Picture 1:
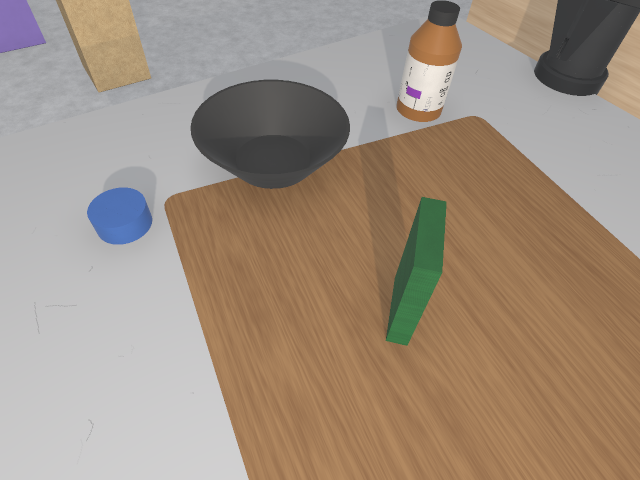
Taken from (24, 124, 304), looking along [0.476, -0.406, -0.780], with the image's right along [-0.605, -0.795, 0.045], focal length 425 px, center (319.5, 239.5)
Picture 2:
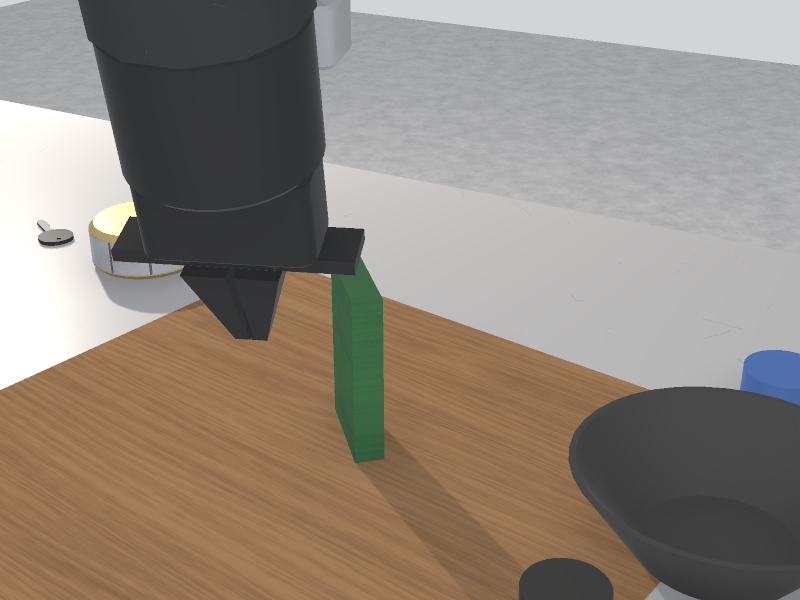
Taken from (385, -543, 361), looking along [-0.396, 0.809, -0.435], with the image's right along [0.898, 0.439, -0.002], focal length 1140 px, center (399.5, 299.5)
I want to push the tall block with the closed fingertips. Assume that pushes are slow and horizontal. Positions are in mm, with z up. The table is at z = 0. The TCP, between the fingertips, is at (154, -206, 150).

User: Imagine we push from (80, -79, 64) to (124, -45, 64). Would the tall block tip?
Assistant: Yes

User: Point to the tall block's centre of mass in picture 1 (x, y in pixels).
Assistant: (414, 276)
